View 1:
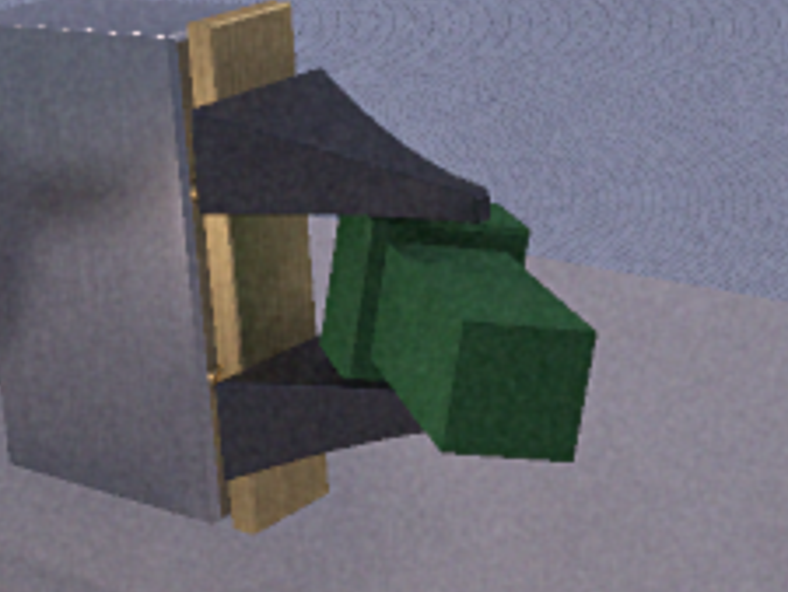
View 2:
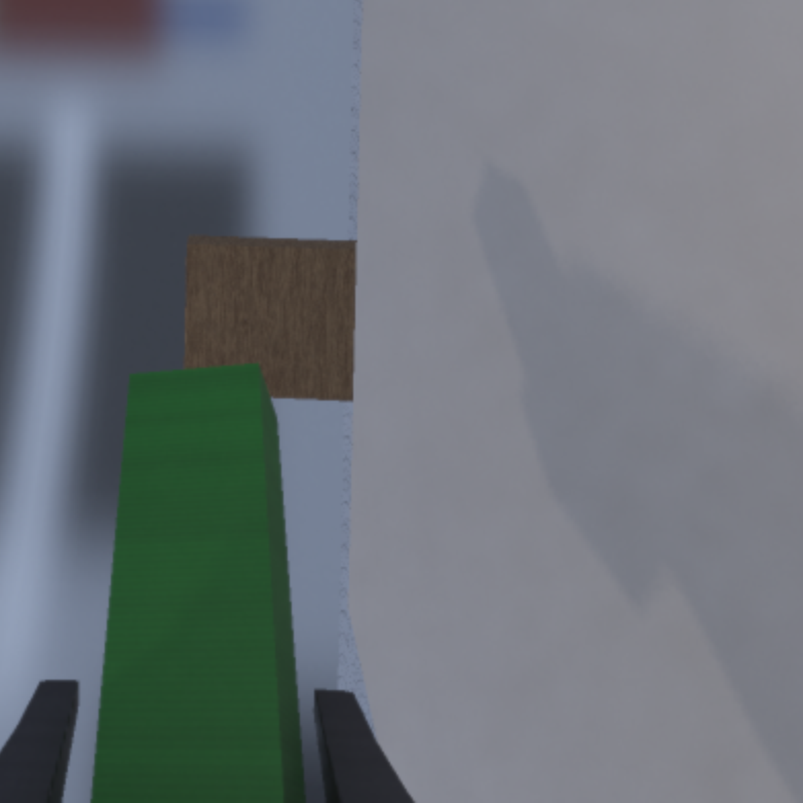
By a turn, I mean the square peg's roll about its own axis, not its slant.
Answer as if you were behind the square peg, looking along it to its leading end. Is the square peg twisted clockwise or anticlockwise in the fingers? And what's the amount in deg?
13° anticlockwise
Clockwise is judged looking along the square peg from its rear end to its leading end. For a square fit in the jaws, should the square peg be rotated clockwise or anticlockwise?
Clockwise
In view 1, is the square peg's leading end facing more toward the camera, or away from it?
Toward
